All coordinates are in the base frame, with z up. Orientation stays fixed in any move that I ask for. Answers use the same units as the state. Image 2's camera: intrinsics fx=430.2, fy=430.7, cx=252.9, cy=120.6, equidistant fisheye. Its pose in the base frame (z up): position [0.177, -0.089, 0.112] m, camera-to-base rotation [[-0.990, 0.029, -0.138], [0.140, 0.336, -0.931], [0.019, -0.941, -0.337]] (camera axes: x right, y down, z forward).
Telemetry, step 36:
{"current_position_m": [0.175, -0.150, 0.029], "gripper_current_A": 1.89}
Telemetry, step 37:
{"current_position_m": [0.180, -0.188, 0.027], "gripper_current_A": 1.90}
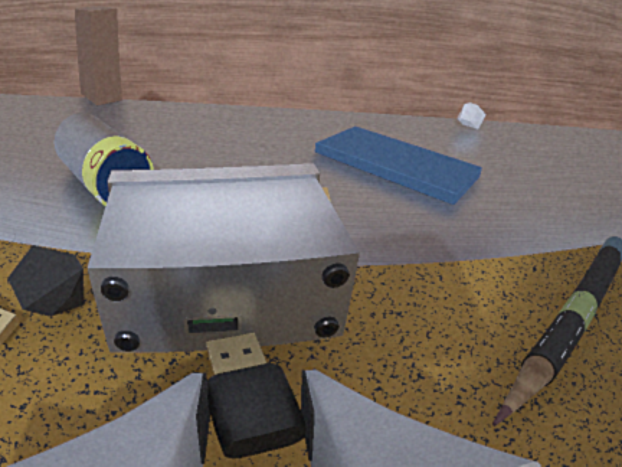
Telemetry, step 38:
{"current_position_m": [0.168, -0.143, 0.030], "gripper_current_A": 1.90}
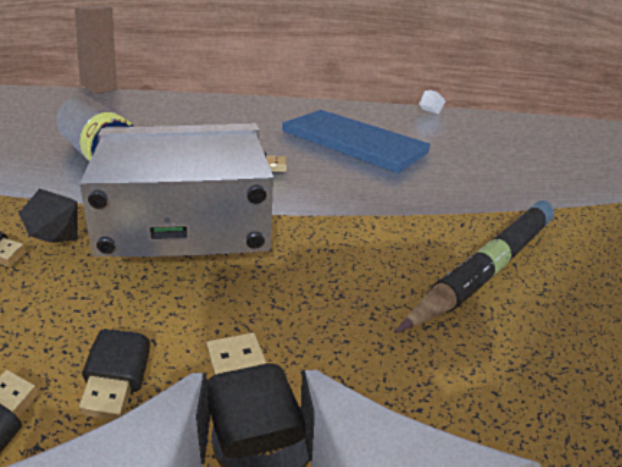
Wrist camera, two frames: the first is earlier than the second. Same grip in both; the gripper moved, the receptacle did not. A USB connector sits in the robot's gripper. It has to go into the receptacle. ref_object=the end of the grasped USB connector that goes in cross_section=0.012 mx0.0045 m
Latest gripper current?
1.90 A
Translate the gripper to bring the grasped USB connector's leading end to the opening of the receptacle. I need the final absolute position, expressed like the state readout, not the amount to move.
[0.184, -0.191, 0.032]
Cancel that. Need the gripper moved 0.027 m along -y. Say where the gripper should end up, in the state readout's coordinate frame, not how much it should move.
[0.168, -0.170, 0.030]
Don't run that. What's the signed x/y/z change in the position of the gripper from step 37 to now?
[-0.012, 0.045, 0.003]
